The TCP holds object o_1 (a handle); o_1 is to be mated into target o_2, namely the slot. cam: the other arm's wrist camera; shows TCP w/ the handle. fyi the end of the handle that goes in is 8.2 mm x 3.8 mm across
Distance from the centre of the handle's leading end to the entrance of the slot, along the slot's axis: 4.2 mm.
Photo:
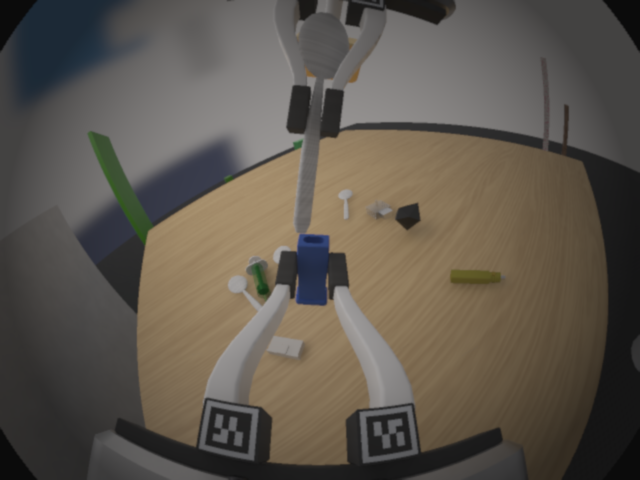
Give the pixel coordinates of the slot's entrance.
x=313, y=239

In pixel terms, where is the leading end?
x=300, y=232

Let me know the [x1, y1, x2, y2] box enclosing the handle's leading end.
[295, 231, 306, 232]

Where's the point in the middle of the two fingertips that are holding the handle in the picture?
x=312, y=133

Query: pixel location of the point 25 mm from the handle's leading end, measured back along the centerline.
x=307, y=176

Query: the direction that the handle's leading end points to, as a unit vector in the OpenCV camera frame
[-0.12, 0.96, 0.24]

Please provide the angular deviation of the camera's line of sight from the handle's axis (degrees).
78

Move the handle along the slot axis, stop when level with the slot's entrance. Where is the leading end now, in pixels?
x=300, y=240

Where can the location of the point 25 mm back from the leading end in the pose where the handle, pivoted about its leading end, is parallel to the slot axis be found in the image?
x=301, y=179

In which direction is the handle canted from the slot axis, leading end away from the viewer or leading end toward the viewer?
toward

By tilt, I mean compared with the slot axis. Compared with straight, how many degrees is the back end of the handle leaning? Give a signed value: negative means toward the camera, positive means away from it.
+21°

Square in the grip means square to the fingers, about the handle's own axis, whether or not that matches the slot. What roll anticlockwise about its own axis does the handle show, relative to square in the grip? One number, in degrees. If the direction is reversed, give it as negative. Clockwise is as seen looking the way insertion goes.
+29

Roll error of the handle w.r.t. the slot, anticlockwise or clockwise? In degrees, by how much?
31 degrees anticlockwise

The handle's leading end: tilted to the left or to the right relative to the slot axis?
left

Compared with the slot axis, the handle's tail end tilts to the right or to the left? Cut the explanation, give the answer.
right

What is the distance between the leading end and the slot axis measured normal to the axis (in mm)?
6
